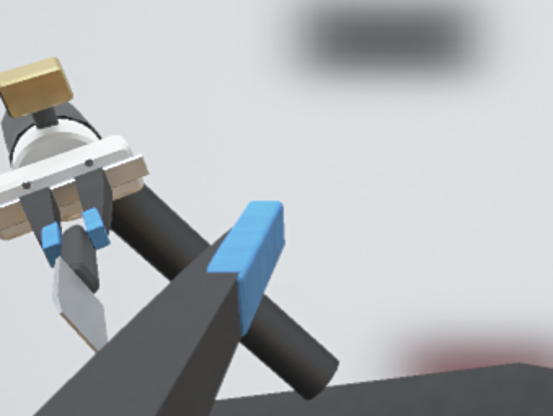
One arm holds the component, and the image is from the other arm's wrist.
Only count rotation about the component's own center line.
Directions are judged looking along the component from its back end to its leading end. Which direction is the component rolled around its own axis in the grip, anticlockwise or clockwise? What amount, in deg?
clockwise, 16 degrees
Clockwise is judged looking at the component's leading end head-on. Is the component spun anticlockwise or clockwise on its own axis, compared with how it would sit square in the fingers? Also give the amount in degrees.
anticlockwise, 16 degrees
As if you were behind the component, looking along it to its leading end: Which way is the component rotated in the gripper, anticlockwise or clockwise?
clockwise
